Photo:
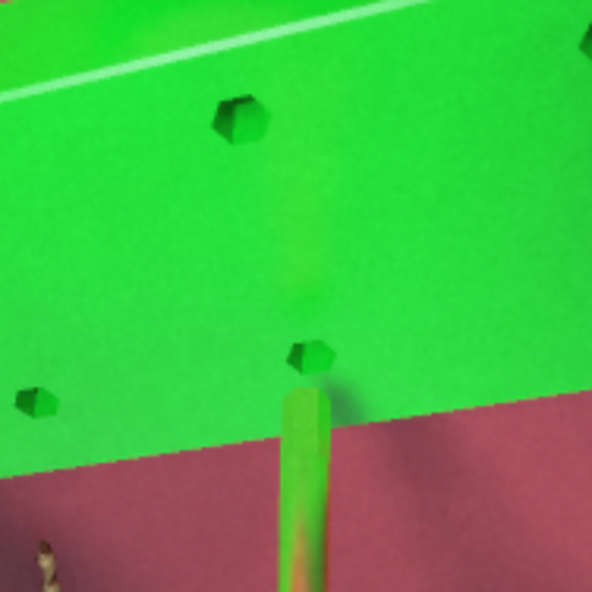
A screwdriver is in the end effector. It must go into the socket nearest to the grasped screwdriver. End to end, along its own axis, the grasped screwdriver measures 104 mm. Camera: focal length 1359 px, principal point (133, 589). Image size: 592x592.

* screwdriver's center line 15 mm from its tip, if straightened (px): (306, 502)
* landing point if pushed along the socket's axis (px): (306, 351)
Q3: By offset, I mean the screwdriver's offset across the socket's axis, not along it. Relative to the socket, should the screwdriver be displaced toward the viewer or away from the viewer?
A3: Away from the viewer
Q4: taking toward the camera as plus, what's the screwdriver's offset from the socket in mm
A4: +1.0 mm
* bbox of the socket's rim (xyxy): [286, 339, 336, 374]
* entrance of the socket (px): (311, 357)
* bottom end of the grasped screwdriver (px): (306, 398)
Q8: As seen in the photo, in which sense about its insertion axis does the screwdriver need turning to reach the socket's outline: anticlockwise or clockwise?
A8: anticlockwise
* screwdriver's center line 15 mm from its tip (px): (304, 504)
